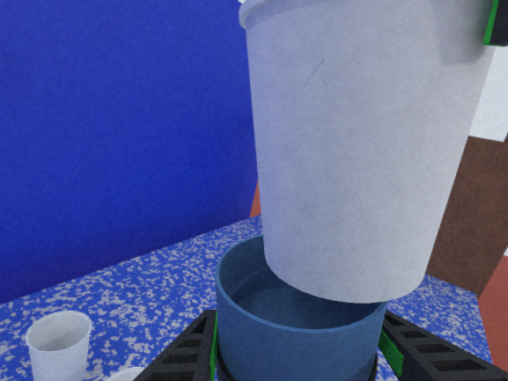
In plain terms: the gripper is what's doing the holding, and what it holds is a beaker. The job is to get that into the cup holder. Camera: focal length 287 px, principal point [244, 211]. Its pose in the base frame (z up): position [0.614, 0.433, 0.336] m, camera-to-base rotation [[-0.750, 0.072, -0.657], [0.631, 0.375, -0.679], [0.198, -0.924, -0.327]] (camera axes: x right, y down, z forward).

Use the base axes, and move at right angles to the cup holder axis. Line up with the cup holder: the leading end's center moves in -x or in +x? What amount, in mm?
+x, 11.5 mm

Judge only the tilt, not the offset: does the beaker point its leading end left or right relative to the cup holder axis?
right

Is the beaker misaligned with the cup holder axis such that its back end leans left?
yes

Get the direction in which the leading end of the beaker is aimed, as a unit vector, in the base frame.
[-0.21, 0.12, -0.97]

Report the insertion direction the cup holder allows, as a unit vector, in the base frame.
[-0.19, 0.09, -0.98]

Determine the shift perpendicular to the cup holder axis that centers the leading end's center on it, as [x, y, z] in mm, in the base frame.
[11.5, -7.5, -3.0]

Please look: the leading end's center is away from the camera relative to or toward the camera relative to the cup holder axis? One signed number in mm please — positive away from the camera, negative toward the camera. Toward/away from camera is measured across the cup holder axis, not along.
+5.6
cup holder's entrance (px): [297, 269]
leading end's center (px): [338, 253]
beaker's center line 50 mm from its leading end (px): [352, 97]
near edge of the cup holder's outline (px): [285, 326]
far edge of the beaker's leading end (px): [338, 223]
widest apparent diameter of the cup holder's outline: 167 px
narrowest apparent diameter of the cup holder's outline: 94 px
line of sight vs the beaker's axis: 60°
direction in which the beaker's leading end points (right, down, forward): [0.04, 0.93, 0.38]
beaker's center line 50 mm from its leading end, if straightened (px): [359, 97]
